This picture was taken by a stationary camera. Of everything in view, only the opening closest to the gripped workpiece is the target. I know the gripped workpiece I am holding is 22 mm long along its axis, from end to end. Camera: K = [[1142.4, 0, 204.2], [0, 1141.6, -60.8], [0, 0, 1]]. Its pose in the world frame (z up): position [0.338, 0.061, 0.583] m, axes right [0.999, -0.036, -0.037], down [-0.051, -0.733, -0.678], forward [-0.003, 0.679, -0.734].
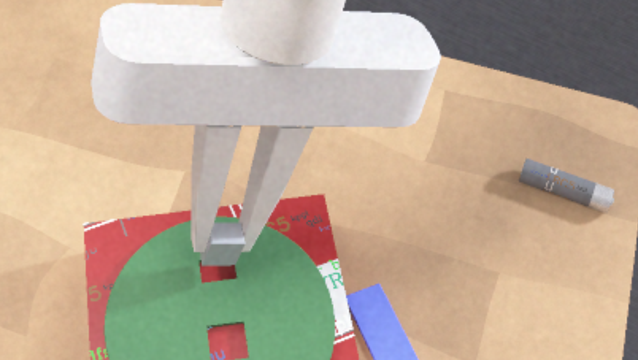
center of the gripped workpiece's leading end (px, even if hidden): (216, 255)
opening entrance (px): (217, 269)
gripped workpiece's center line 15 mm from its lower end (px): (223, 240)
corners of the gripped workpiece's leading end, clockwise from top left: (199, 245), (231, 245), (234, 264), (202, 265)
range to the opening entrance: 61.2 cm
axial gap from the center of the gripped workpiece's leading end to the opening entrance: 13.1 mm
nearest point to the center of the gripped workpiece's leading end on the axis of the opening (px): (217, 257)
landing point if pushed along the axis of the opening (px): (217, 267)

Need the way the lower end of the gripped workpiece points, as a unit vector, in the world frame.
[-0.24, -0.02, -0.97]

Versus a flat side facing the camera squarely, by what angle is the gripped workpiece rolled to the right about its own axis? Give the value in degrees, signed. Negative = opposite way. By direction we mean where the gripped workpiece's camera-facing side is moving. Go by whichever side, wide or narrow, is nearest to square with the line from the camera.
28.9

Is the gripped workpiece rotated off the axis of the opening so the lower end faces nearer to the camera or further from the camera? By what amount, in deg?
nearer, 1.2 degrees

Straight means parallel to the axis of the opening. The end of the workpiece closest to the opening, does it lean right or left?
It leans left.

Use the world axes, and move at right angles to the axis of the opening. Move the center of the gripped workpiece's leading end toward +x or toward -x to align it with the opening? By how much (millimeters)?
+x, 0.1 mm

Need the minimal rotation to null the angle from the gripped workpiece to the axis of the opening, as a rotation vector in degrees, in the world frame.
[1, -14, 0]

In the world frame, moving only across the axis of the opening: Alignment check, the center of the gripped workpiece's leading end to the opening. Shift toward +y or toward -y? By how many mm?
-y, 1.1 mm

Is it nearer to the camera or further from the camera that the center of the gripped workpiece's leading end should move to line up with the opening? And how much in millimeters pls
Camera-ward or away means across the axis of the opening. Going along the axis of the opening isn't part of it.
nearer, 1.1 mm

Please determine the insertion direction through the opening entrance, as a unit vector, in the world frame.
[0.00, 0.00, -1.00]

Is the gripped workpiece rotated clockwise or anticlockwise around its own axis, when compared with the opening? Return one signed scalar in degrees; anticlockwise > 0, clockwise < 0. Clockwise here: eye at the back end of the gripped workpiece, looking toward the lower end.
0.8
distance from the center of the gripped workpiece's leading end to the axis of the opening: 1.1 mm
